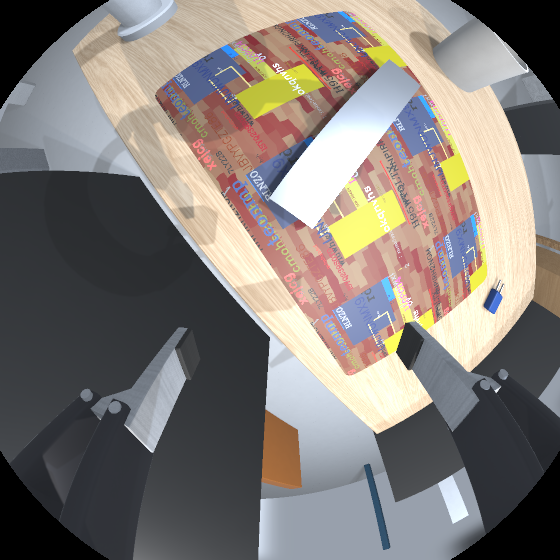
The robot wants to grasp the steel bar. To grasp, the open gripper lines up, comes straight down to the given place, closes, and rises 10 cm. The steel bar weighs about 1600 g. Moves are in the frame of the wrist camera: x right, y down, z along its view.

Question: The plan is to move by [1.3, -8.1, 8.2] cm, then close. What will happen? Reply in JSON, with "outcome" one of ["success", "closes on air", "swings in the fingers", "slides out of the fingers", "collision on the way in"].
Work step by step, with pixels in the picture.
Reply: Open fingertips: [248, 221] and [360, 222]
Their height above the table: 0.5 cm
Way in: clear.
The fingers overlap it by 2.0 cm from their tips.
They meet a corner or a slope.
That's too steep for friction to hold.
Answer: {"outcome": "slides out of the fingers"}

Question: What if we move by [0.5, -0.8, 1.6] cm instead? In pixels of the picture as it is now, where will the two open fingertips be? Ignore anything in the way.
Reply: [215, 322] and [394, 317]

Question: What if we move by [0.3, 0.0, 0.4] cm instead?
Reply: [204, 342] and [400, 335]

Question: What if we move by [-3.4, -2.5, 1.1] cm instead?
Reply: [149, 290] and [333, 289]

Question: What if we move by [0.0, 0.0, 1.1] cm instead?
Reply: [204, 338] and [390, 333]
